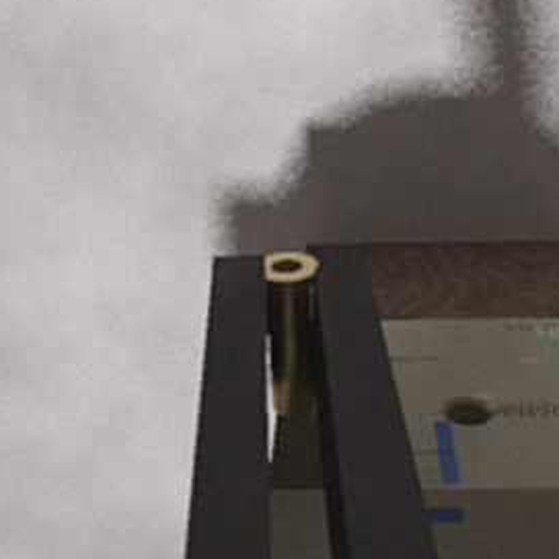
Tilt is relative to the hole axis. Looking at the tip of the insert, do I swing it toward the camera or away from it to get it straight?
Toward
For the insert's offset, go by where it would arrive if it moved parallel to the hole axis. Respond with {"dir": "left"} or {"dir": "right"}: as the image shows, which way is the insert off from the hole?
{"dir": "left"}
